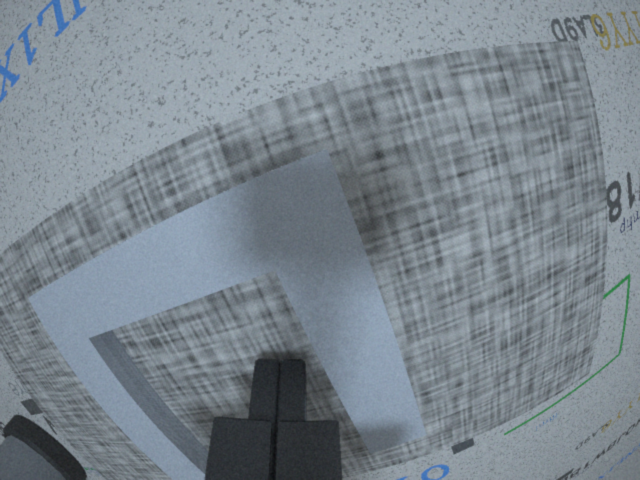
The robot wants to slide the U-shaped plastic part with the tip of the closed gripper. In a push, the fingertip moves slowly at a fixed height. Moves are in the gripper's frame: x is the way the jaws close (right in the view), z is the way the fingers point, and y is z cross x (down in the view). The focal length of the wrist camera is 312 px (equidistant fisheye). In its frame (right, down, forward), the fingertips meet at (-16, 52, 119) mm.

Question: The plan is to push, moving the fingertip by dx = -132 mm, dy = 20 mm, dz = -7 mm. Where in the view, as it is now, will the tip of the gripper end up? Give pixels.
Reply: (60, 370)

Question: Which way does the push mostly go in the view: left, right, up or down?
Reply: left

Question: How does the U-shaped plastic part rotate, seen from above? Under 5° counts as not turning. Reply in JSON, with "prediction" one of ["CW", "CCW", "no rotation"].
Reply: {"prediction": "CW"}

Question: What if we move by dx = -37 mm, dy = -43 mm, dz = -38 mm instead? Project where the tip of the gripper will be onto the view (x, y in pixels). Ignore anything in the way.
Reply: (120, 391)

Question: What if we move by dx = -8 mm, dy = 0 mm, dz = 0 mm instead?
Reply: (263, 367)
